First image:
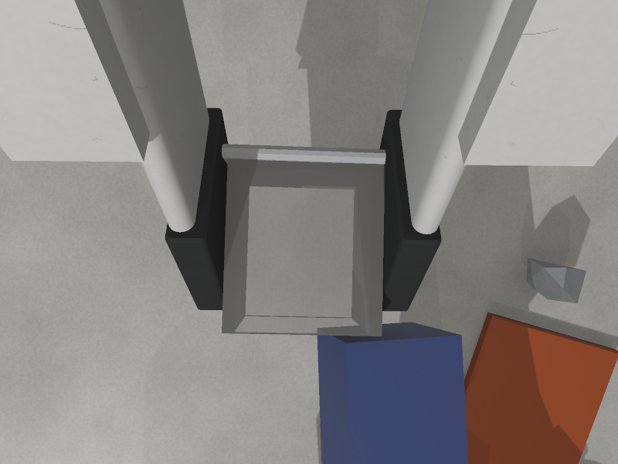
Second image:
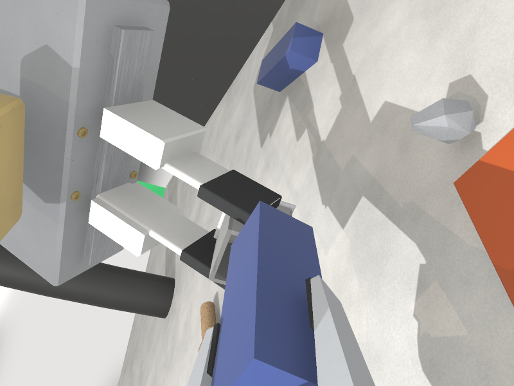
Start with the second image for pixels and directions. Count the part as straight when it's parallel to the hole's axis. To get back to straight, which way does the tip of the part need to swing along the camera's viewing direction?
Toward the camera
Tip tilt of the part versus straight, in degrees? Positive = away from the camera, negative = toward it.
+3°
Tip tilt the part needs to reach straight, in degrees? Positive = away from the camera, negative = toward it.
-3°
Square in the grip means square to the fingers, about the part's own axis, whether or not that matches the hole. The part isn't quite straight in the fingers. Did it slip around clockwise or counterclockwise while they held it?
It slipped around counterclockwise, 26 degrees.
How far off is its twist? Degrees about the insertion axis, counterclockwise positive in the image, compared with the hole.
-10
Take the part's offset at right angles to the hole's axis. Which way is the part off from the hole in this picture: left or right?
right
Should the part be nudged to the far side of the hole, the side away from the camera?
Yes
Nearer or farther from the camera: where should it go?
farther
